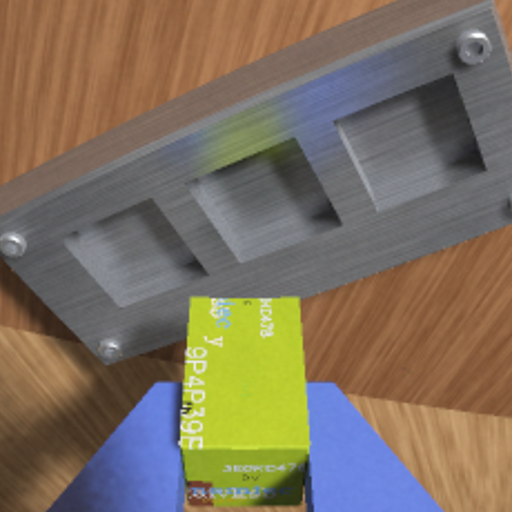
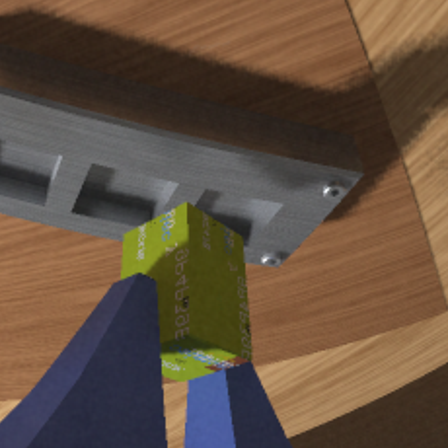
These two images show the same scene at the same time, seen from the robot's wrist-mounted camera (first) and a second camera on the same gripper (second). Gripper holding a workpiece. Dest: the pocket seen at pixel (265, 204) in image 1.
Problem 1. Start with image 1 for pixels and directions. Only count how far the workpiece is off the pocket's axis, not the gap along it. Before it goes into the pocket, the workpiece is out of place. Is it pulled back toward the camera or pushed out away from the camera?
Pushed out
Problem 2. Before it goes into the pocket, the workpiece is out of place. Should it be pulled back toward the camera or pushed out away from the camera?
Pulled back
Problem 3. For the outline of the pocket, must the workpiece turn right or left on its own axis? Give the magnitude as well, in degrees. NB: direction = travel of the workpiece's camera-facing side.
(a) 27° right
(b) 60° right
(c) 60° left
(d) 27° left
d
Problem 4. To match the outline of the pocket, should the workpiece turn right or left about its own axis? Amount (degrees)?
Left, 27°
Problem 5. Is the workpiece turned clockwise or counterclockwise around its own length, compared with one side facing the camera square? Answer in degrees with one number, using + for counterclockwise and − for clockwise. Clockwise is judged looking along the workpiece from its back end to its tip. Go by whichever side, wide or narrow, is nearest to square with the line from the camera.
0
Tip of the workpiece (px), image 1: x=244, y=332
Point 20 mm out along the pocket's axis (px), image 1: x=267, y=290
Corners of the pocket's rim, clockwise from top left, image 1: x=184, y=183, x=295, y=136, x=343, y=225, x=240, y=263
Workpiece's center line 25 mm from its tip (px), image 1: x=244, y=463
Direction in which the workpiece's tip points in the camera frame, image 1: [0.00, -0.65, 0.76]
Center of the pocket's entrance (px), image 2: x=122, y=199
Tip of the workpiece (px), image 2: x=183, y=234
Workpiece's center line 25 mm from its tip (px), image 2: x=184, y=348
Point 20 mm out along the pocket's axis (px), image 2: x=118, y=275
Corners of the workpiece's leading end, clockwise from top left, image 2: x=123, y=232, x=187, y=199, x=242, y=235, x=180, y=264
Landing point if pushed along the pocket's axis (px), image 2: x=181, y=178
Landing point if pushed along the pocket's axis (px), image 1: x=245, y=270
